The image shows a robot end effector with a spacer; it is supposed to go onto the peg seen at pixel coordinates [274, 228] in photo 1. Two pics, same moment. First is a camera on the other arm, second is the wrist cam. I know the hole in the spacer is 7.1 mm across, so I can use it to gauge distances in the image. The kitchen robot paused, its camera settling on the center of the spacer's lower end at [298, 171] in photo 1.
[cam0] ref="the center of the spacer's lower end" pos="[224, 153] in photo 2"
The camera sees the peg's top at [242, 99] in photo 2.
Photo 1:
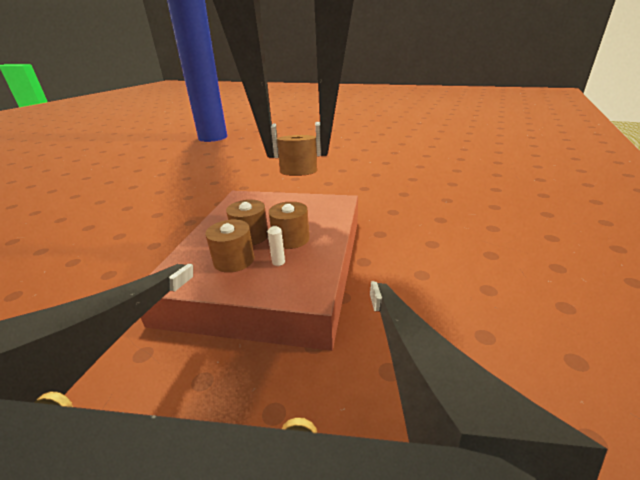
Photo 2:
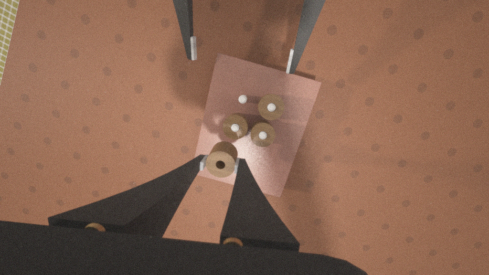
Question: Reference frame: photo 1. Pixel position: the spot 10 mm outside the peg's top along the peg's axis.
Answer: [271, 209]
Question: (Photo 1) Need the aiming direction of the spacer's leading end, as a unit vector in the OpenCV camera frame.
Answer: [0.03, 0.91, 0.41]
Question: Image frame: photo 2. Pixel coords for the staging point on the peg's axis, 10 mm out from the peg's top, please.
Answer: [241, 99]
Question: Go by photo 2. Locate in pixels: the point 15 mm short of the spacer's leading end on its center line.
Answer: [221, 162]
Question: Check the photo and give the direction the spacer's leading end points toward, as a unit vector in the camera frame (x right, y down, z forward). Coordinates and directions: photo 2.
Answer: [0.07, -0.36, 0.93]
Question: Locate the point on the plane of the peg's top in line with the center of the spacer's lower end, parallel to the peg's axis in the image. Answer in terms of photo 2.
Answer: [226, 149]
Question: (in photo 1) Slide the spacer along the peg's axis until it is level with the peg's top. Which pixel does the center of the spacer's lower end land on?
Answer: [300, 190]
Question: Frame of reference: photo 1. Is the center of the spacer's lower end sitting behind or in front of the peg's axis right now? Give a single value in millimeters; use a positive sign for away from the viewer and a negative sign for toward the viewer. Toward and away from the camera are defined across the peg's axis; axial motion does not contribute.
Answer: +41.9
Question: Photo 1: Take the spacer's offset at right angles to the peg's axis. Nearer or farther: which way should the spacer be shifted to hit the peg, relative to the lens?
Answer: Nearer
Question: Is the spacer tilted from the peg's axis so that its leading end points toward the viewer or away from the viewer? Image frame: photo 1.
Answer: Toward
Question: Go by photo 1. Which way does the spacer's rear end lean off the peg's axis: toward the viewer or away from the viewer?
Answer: Away
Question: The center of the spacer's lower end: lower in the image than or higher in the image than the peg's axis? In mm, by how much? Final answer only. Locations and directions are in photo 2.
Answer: Lower, 42.6 mm
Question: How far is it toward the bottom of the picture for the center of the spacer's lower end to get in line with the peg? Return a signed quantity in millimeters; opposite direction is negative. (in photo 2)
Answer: -42.6
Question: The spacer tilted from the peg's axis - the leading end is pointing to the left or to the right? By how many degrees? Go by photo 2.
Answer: Right, 1.4°
